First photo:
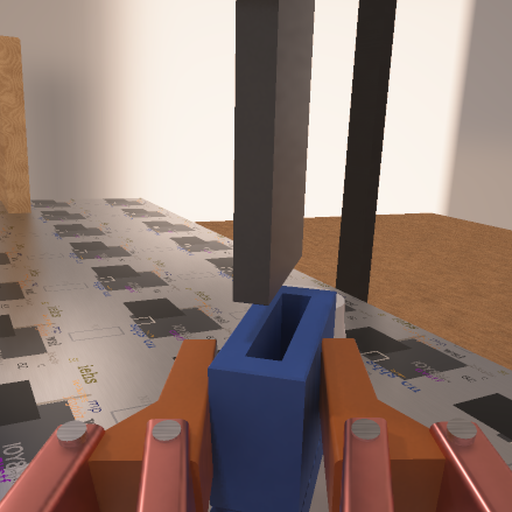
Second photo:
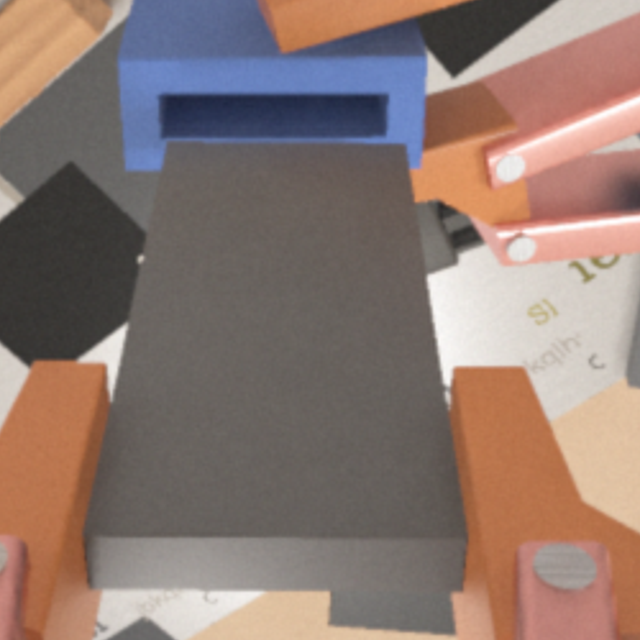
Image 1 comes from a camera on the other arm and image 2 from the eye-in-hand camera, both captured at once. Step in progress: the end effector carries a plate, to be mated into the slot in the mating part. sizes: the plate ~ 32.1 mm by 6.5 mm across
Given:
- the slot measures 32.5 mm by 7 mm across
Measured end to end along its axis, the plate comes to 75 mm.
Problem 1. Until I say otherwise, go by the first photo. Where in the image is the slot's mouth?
[282, 322]

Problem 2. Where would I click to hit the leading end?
[271, 276]

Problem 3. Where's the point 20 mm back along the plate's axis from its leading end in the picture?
[275, 176]

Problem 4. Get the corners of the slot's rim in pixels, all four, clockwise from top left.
[282, 293], [311, 296], [281, 361], [244, 356]

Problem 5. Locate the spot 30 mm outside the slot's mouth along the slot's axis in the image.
[287, 178]

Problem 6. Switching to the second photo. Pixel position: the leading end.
[286, 163]

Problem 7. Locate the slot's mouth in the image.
[273, 116]

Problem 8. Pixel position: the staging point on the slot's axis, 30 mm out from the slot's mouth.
[276, 220]

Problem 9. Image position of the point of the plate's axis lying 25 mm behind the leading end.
[283, 258]

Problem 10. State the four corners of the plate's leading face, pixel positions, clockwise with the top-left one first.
[167, 140], [405, 142], [403, 185], [169, 183]

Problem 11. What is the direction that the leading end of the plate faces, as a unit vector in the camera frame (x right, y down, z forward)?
[0.00, -0.50, 0.86]

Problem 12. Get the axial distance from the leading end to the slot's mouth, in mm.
11

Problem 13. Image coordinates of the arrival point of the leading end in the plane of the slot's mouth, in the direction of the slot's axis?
[285, 129]

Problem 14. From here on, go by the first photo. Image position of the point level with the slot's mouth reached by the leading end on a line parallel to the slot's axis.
[270, 324]

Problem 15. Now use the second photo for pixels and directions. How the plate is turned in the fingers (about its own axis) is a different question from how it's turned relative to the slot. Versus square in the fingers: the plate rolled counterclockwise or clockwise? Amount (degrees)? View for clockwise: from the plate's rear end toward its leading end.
0°

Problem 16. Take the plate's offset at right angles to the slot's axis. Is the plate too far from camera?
Yes

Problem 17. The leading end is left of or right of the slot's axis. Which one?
right

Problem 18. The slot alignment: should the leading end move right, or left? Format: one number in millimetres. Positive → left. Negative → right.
+2

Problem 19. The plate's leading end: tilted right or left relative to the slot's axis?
right

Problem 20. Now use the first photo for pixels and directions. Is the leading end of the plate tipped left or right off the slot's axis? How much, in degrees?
0°
